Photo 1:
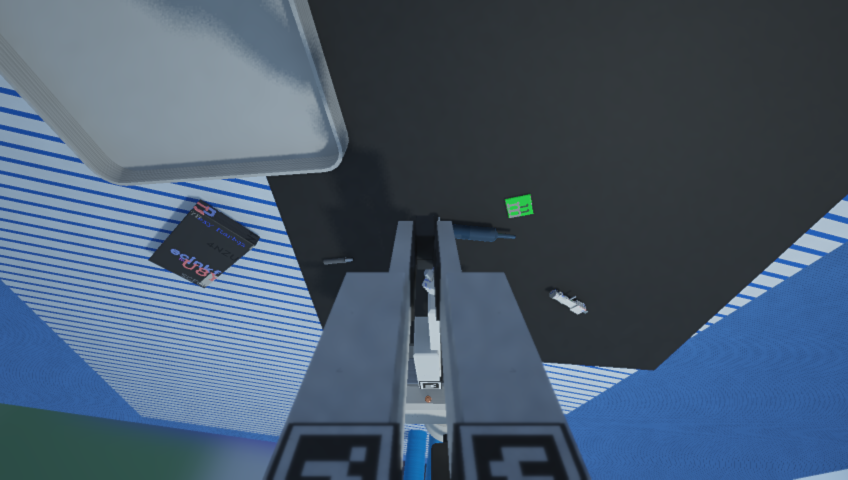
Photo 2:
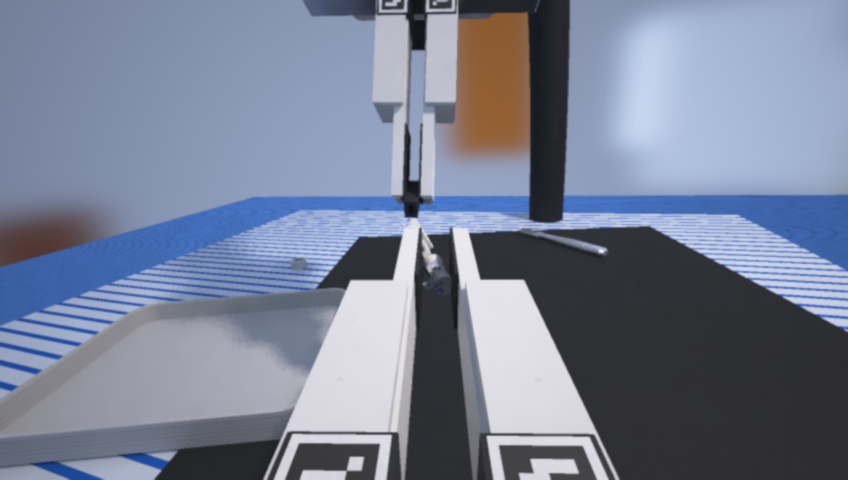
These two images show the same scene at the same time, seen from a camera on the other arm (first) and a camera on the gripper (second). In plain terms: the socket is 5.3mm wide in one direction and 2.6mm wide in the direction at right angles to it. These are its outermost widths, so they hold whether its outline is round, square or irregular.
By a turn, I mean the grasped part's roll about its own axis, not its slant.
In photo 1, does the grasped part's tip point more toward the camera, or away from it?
toward

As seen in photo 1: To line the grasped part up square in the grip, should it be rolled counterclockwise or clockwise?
counterclockwise

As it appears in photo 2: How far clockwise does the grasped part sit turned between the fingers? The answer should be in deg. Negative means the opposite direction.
-25.4

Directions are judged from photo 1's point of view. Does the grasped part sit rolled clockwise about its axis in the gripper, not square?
yes

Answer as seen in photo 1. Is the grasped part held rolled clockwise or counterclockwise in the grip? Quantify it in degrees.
25.4° clockwise
